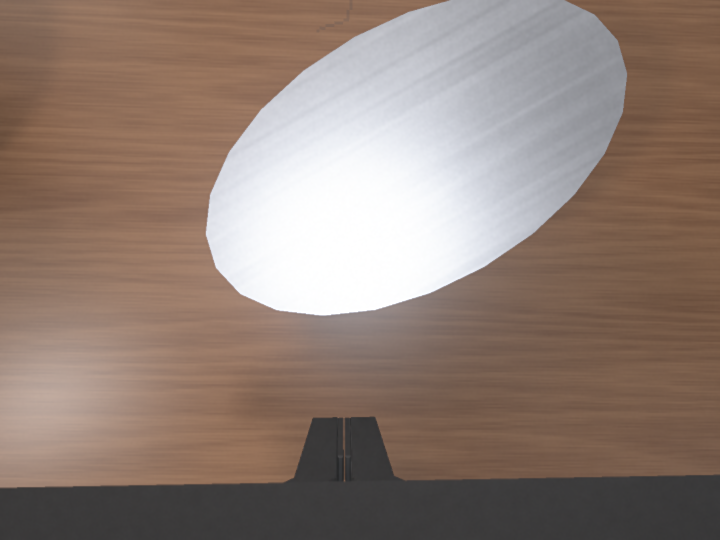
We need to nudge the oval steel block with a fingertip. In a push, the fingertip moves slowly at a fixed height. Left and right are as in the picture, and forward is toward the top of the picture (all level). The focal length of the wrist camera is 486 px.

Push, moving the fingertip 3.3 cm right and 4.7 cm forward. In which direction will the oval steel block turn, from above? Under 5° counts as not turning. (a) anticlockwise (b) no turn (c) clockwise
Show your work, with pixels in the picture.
The push goes from (344, 443) to (488, 234).
In the picture, it goes mostly up.
The center of mass is at (405, 173). Projected to the push's height, it's at (402, 178).
The push's line passes right of the center of mass.
Pushing up, right of the center of mass, turns it counterclockwise.
Answer: a

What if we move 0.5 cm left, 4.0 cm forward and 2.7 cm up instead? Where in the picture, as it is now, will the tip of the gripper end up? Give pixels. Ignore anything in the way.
(316, 264)

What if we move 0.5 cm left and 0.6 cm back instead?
(322, 471)

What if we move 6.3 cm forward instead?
(344, 164)

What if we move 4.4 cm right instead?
(537, 441)
